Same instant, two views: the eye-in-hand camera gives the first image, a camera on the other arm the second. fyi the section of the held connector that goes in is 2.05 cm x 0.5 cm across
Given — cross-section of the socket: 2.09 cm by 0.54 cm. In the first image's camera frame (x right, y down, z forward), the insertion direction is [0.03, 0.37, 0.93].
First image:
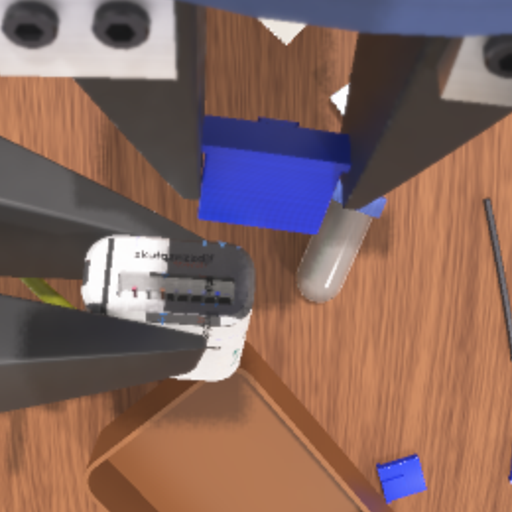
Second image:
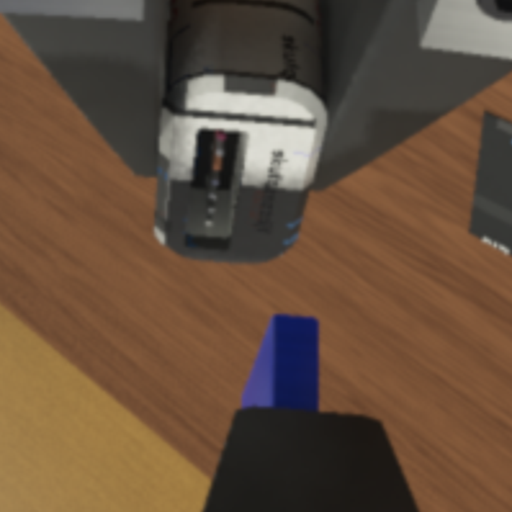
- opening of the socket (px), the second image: (214, 193)
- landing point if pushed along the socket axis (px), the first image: (252, 248)
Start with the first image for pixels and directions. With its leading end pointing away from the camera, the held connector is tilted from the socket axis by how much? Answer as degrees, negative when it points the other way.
0
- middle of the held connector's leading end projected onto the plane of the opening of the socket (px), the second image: (277, 269)
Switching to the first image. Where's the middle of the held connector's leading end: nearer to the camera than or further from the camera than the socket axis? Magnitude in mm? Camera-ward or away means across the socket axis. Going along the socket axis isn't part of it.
9 mm further
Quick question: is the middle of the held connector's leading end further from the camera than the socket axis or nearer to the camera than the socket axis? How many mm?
9 mm further
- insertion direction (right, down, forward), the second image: [0.10, -0.87, 0.48]
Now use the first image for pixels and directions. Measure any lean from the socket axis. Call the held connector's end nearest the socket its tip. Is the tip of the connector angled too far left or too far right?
Too far left
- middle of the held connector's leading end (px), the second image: (277, 358)
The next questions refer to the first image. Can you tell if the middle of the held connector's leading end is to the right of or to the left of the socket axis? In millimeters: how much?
13 mm right
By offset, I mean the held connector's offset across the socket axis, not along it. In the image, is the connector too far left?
No
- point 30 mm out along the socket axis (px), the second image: (204, 445)
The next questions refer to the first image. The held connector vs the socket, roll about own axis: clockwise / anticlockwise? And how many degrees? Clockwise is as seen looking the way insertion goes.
3 degrees clockwise
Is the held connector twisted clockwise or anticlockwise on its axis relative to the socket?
clockwise
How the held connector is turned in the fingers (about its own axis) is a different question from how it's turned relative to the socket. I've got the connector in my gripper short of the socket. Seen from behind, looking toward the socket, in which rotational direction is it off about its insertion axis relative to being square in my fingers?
Clockwise
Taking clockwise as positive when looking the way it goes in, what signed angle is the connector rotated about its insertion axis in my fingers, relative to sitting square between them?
3°
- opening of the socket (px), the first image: (176, 287)
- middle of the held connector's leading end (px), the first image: (258, 215)
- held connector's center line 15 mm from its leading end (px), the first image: (270, 166)
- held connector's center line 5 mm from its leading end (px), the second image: (277, 398)
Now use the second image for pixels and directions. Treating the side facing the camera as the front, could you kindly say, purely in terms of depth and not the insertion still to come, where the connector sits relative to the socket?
Behind it
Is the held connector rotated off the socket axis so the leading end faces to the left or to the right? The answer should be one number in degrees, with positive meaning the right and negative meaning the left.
0
